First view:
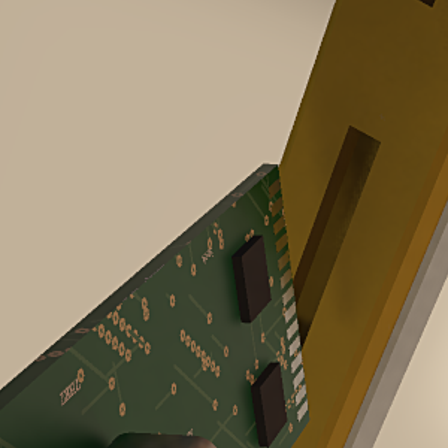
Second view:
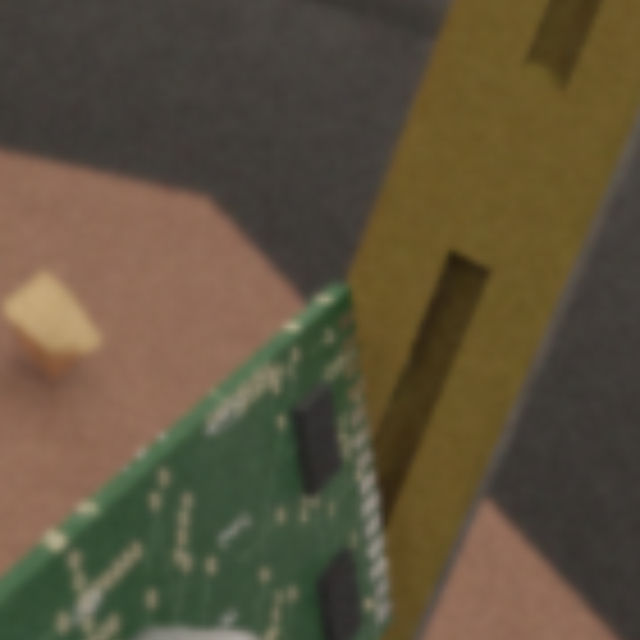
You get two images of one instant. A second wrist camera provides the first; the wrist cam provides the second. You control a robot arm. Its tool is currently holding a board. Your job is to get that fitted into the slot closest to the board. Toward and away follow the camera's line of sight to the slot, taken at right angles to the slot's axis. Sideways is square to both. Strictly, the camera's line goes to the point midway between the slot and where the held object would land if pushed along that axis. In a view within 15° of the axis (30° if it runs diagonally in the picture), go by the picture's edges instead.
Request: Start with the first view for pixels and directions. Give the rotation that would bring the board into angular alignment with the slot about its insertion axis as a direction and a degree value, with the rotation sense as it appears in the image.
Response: clockwise 26 deg
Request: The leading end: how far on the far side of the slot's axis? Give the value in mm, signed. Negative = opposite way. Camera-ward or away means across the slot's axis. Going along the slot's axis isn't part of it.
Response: -0.5
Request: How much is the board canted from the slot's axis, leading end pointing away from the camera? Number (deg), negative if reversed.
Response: 6
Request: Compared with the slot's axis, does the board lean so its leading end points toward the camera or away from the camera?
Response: Away
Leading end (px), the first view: [288, 297]
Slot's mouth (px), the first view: [321, 251]
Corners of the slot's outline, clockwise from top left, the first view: [349, 124], [381, 142], [295, 365], [267, 350]
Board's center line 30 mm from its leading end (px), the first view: [188, 413]
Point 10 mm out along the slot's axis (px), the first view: [286, 282]
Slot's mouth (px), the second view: [406, 419]
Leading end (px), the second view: [364, 460]
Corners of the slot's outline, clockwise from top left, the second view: [449, 249], [492, 269], [366, 576], [326, 559]
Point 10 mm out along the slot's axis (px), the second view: [385, 456]
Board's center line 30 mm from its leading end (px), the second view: [234, 614]
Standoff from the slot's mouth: 12.6 mm
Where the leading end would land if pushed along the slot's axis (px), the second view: [391, 413]
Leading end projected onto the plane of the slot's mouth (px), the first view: [331, 256]
